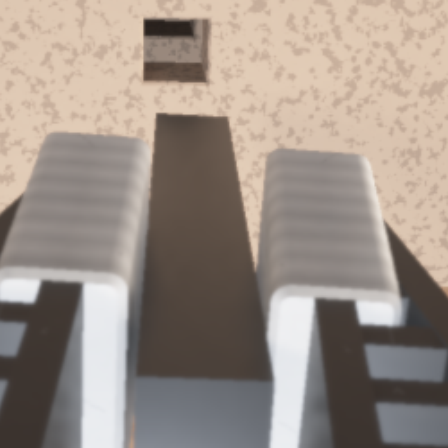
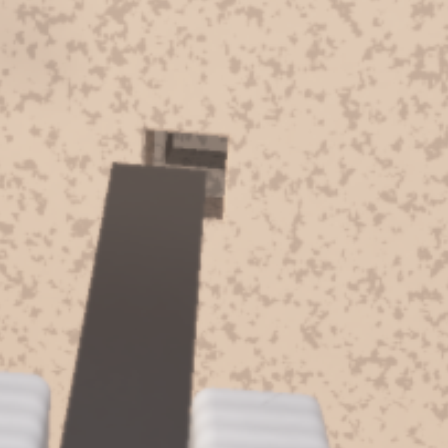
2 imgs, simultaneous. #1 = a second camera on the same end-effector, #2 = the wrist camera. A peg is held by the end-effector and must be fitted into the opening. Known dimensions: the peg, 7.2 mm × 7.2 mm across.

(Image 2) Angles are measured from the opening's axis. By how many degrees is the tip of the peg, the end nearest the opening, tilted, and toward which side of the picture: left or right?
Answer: 4° to the left

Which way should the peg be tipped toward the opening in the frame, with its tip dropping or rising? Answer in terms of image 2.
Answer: dropping

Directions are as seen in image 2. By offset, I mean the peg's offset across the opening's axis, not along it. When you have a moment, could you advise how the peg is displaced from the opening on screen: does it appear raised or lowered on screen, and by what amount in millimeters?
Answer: Raised, 3 mm
